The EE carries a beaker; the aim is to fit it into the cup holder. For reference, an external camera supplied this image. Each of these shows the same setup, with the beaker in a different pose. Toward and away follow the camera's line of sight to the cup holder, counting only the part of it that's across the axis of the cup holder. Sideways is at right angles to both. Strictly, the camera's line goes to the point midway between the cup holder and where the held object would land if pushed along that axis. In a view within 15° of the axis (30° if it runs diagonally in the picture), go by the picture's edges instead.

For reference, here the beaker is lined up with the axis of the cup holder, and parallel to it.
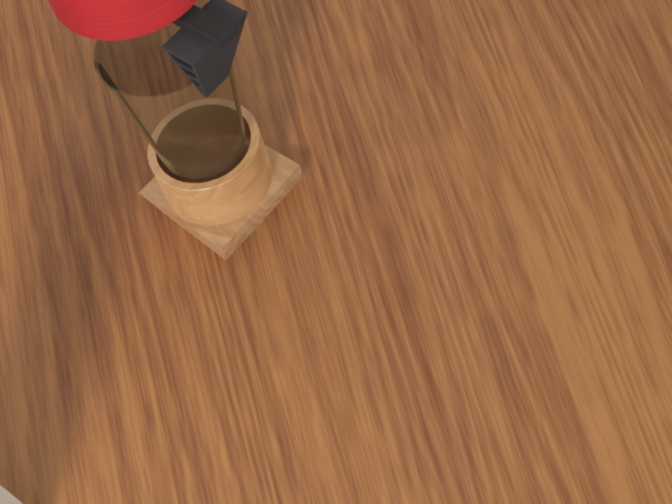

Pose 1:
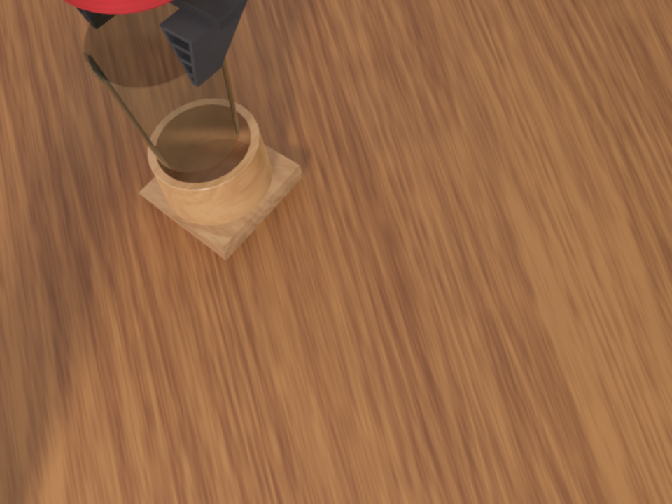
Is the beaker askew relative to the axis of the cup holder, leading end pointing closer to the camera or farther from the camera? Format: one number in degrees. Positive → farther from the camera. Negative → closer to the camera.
0
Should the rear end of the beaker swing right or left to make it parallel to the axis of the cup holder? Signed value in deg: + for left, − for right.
0
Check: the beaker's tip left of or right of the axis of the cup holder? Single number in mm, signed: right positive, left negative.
-2.2
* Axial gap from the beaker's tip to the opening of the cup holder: 10.4 mm

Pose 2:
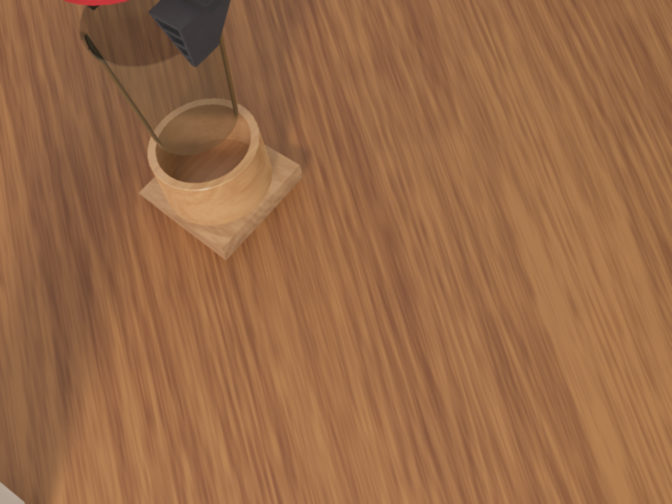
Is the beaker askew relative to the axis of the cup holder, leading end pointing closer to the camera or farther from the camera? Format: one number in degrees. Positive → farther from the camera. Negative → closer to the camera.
0
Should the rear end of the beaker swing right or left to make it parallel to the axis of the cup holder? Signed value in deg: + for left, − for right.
0
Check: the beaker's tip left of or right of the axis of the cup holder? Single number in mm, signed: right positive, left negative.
0.8
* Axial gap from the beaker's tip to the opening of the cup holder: 21.4 mm
